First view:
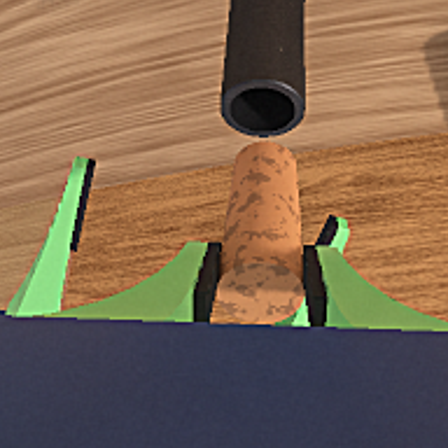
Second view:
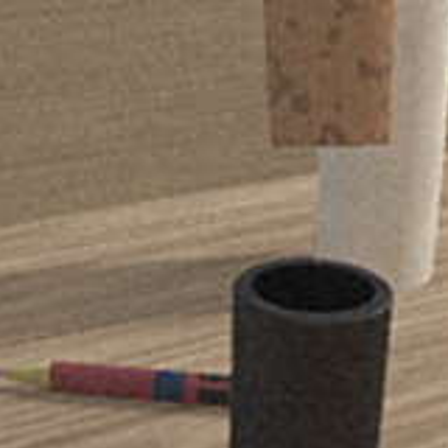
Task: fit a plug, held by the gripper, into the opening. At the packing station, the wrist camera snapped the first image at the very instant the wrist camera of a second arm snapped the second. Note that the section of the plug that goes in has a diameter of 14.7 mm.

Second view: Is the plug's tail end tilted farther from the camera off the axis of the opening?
yes
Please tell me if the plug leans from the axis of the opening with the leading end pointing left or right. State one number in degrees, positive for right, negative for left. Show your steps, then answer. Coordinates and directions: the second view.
Leading end at (330, 144)
10 mm back along its center line: (329, 48)
If it were straight, that would be at (336, 51)
The difference has a component of 7.2 px left
At about 9.09 px/mm, that's 7.2 / 9.09 = 0.8 mm
Its tail end leans asin(0.8 / 10) = 5° that way, so its leading end points right
Answer: 5
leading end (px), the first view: (265, 167)
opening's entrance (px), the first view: (262, 110)
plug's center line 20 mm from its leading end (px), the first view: (262, 226)
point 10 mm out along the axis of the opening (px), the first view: (260, 143)
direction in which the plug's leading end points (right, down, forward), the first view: [0.02, -0.74, 0.67]
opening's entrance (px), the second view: (313, 287)
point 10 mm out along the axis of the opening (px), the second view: (318, 205)
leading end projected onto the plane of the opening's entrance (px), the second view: (322, 286)
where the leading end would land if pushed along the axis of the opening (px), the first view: (267, 110)
